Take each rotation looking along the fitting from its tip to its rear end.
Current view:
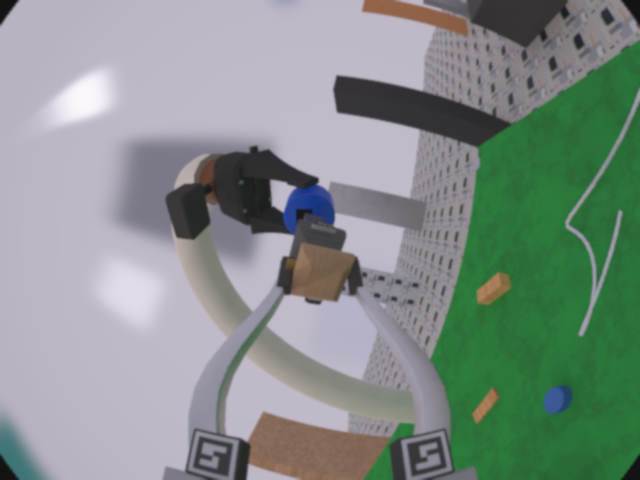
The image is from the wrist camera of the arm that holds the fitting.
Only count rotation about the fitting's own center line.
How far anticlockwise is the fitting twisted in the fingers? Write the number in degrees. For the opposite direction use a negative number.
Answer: 16
